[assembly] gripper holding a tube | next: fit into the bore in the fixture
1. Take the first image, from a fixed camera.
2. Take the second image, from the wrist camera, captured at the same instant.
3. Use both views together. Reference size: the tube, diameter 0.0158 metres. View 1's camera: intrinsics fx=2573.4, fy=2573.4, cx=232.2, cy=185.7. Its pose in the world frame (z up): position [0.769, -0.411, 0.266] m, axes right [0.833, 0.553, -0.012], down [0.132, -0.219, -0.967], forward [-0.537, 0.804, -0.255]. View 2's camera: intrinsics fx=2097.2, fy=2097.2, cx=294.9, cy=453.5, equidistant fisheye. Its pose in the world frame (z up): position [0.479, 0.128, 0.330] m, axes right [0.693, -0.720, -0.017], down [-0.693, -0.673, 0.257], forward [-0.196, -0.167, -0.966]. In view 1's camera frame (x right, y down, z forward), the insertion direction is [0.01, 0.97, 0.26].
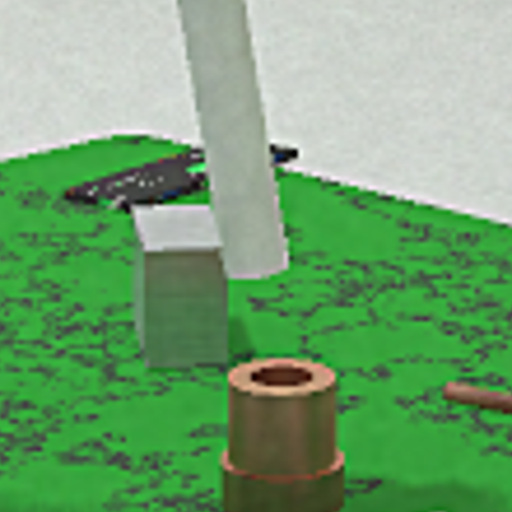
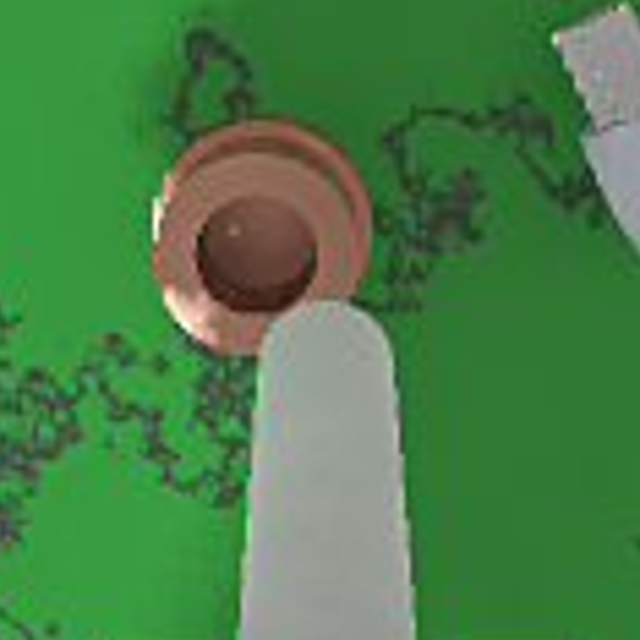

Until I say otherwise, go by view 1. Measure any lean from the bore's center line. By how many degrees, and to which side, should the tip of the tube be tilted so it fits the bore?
9° to the left
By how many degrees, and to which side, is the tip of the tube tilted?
9° to the right
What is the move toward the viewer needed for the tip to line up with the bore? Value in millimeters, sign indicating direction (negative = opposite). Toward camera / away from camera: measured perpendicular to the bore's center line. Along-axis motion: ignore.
-10.6
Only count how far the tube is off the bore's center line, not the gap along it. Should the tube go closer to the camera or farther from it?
Farther
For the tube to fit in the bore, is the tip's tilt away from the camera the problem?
Yes
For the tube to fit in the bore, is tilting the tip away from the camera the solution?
No
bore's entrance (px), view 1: [281, 376]
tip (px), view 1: [257, 268]
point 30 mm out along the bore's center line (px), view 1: [280, 261]
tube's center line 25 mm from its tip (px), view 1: [240, 170]
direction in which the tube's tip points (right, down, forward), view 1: [0.16, 0.94, 0.28]
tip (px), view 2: [325, 363]
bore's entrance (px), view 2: [256, 255]
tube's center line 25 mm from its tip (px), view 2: [326, 448]
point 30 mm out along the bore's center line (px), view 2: [247, 297]
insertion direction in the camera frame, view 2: [0.02, -0.26, 0.97]
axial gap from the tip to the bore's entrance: 31.5 mm
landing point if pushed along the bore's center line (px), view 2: [326, 312]
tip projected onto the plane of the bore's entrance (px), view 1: [258, 390]
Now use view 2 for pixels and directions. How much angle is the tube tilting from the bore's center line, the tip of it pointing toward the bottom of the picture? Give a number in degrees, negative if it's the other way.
-9
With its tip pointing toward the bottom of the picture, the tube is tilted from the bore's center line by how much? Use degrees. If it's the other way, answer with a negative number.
-9
